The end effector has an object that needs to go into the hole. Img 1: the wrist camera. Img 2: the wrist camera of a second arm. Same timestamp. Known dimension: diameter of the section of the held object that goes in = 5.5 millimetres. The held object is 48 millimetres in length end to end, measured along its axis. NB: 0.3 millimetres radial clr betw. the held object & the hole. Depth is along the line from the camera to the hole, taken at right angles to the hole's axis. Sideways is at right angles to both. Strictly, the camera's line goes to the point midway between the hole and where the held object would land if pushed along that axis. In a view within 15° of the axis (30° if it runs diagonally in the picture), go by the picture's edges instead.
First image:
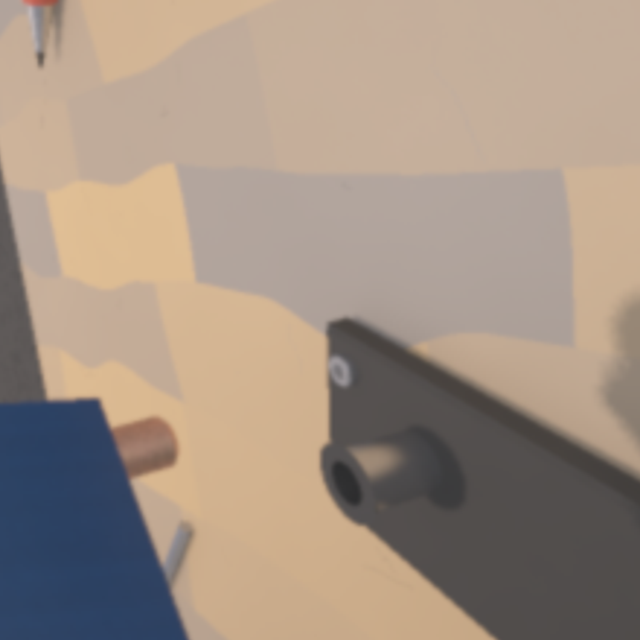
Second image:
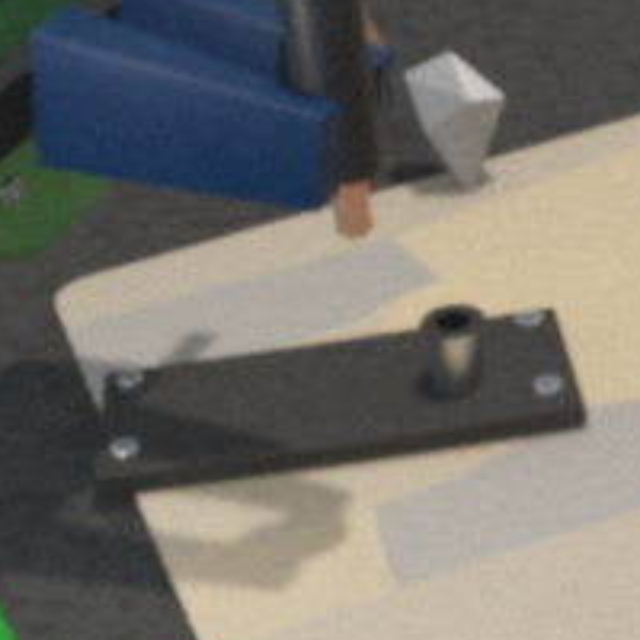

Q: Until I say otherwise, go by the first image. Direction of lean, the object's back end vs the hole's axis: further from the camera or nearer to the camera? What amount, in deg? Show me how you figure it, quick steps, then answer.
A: If it were straight, the object would be seen about 68° from end-on
It's seen about 68° from end-on
Its back end leans 68 - 68 = 0°
So: 0 degrees

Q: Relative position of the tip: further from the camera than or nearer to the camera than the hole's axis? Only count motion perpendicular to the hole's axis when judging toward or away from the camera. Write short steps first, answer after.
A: The first image: tip at x=170, y=439, hole at x=346, y=483
The second image: tip at x=356, y=232, hole at x=452, y=321
Let g be the gap along the axis, d the offset away from the first image's camera, and s the offset downward in the first image
s ≈ -10.4 mm
In the first image it looks 15.1 mm out along the axis: 0.86 g + 0.51 d + 0.02 s = 15.1
In the second image it looks -12.5 mm across the axis (right is positive): 0.74 d - 0.67 s = -12.5
Solving: g = 33.4 mm, d = -26.3 mm
So: nearer

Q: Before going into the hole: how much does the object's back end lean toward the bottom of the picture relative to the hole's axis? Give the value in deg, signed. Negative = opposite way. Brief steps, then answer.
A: Tip at x=170, y=439
10 mm back along its center line: x=86, y=462
If it were straight, that would be at x=86, y=462
The difference has a component of 0.0 px toward the bottom of the picture
At about 10.04 px/mm, that's 0.0 / 10.04 = 0.0 mm
Its back end leans asin(0.0 / 10) = 0° that way
So: 0
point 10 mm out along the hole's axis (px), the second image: x=446, y=271
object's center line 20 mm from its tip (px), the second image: x=337, y=111
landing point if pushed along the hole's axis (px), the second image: x=384, y=415
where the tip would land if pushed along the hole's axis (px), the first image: x=422, y=367

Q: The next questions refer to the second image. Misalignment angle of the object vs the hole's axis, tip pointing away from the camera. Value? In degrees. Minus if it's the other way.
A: 0

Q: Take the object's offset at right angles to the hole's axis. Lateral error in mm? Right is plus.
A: -13.2 mm

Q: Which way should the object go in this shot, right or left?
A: It should go right.
